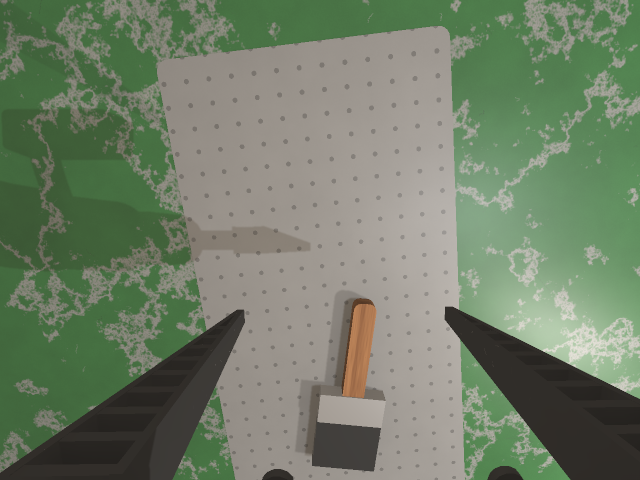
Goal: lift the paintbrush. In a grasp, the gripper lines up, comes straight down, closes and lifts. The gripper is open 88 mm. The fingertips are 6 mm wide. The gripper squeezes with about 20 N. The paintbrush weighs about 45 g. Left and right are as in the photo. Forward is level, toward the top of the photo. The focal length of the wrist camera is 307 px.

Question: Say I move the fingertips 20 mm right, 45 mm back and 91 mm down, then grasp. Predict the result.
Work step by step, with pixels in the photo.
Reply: Open fingertips: (302, 321) and (419, 319)
Their height above the table: 23 mm
Way in: clear.
Between the pads: nothing. They close 11 mm short of it.
Answer: The fingers miss it, and close on air.

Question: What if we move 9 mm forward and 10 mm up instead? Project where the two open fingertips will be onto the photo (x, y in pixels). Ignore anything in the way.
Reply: (237, 304) and (456, 301)

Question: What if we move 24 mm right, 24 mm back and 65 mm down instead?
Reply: (306, 308) and (439, 306)

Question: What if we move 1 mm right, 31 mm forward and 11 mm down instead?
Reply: (250, 241) and (442, 238)
